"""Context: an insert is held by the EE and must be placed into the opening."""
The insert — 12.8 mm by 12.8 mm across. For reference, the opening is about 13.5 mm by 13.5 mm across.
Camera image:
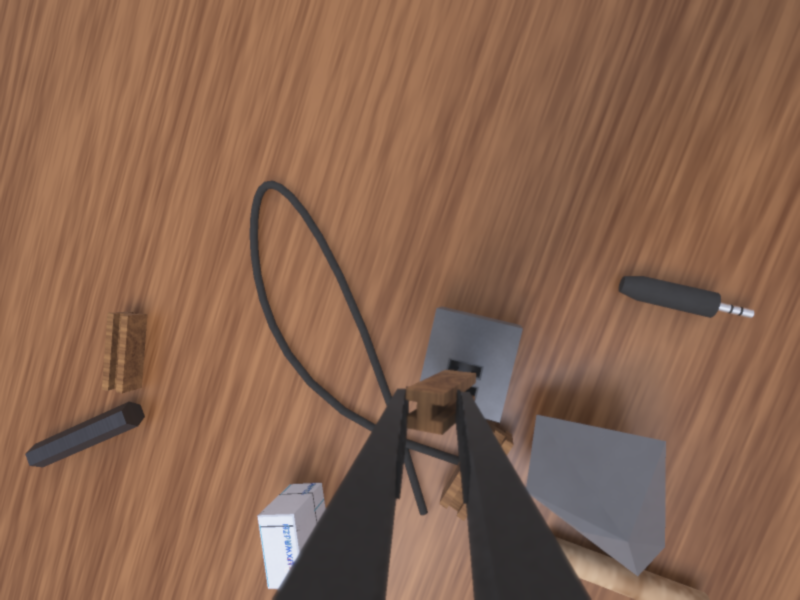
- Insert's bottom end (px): (459, 387)
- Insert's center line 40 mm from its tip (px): (424, 410)
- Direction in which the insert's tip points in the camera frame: [0.40, 0.01, 0.92]
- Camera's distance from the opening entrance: 18.5 cm
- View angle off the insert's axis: 19°

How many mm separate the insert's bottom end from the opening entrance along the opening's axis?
Can't tell exactly from nearly end-on: about 6 to 26 mm. A look from the side would help.
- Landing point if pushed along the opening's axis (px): (461, 382)

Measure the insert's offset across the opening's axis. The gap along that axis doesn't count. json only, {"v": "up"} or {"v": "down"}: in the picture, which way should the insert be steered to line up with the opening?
{"v": "up"}

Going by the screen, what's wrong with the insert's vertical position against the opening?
It's low

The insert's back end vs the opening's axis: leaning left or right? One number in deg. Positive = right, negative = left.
-11

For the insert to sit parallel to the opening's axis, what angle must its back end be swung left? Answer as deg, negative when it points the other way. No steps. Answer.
-11

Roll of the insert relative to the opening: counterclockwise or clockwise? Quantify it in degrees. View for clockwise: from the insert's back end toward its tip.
Counterclockwise, 11°

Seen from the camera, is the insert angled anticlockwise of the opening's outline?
Yes

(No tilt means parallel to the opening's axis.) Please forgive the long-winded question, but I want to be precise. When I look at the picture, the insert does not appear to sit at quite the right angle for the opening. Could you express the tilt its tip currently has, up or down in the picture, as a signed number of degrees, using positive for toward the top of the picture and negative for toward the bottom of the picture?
-2°
